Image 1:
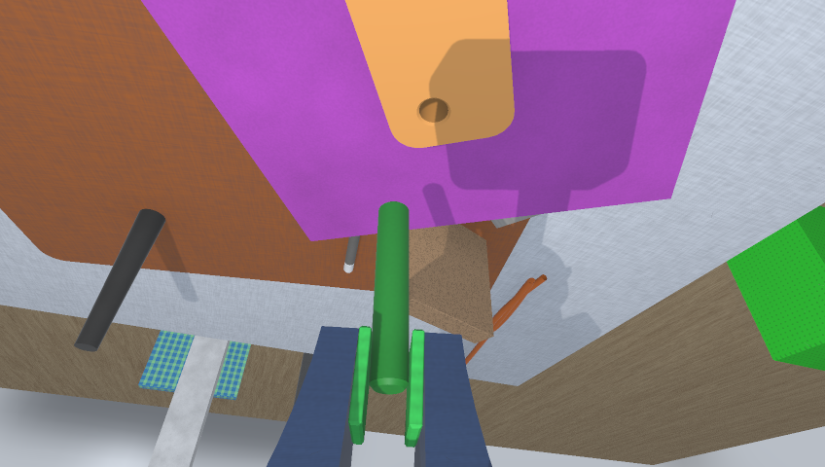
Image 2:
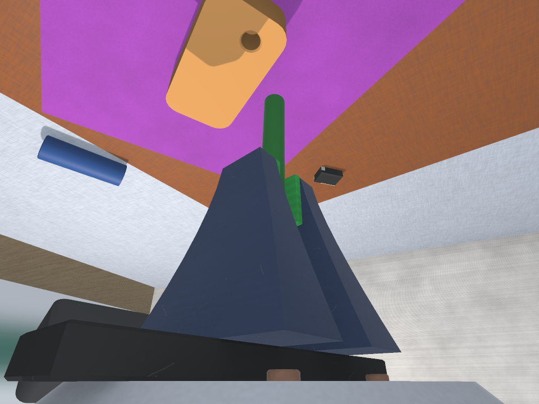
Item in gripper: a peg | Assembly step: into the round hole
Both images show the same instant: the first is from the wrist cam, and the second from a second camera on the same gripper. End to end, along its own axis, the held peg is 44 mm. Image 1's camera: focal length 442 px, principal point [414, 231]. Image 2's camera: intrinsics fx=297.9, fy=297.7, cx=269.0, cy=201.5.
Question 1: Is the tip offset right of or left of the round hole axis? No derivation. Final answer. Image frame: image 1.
Left
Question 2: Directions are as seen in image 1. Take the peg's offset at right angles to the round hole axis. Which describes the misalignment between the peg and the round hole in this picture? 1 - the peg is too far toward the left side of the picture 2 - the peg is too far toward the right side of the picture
1
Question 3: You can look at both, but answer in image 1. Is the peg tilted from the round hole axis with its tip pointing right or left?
Left
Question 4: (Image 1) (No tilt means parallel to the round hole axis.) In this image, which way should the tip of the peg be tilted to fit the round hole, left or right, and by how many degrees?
Right, 2 degrees
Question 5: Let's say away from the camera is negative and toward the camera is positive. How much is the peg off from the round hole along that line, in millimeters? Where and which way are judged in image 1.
-4.7 mm
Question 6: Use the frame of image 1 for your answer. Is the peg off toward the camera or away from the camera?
away from the camera
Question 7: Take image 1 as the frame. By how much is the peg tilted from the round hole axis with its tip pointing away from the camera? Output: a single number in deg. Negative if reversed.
0
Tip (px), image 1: [393, 208]
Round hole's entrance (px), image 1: [433, 112]
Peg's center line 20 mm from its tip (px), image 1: [392, 279]
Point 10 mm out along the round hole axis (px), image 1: [433, 135]
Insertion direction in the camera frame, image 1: [0.03, -0.79, 0.61]
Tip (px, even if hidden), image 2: [274, 101]
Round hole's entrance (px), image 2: [250, 41]
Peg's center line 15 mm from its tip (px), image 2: [273, 129]
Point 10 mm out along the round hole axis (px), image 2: [250, 56]
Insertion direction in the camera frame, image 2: [0.00, -0.85, 0.52]
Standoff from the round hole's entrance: 32.2 mm
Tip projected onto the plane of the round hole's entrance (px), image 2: [273, 50]
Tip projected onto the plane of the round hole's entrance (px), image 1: [400, 124]
